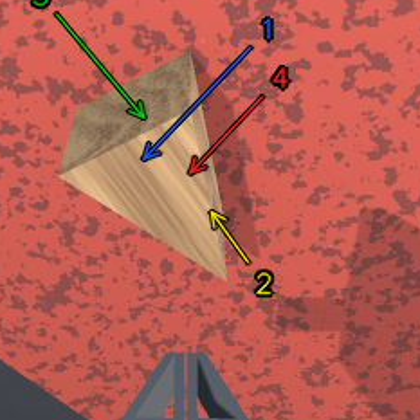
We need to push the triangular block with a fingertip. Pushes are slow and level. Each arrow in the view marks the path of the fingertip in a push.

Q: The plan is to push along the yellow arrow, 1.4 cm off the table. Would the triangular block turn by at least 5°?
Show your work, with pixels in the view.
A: The push goes from [248, 262] to [211, 212].
In the view, it goes mostly up.
The center of mass is at [161, 156]. Projected to the push's height, it's at [162, 144].
The push's line passes through the center of mass.
Pushing up, through the center of mass, slides it with almost no turn.
Answer: No
